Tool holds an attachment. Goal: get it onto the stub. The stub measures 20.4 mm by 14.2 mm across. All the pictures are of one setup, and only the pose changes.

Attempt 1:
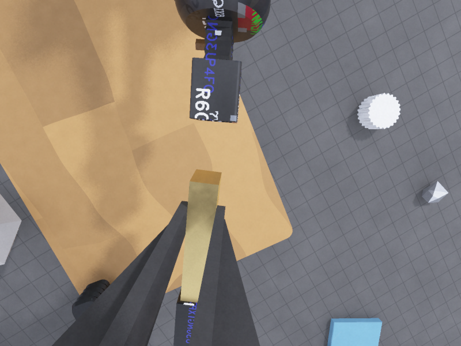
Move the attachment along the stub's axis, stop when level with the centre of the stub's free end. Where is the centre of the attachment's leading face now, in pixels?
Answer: (209, 177)

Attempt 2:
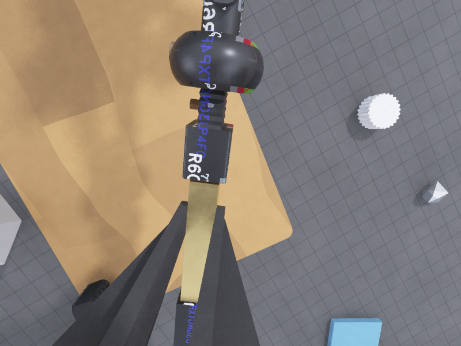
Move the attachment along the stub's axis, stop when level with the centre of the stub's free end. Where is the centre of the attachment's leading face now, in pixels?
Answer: (206, 176)

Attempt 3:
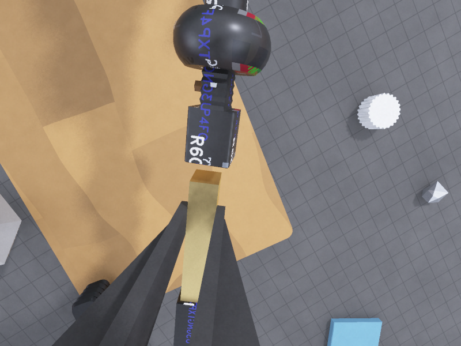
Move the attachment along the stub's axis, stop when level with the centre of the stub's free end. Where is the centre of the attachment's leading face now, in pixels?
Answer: (209, 177)

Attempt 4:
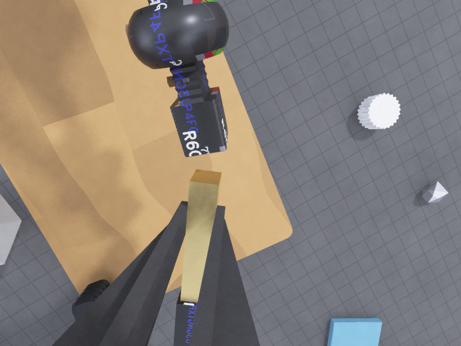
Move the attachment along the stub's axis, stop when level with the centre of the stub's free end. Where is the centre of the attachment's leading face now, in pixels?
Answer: (205, 172)
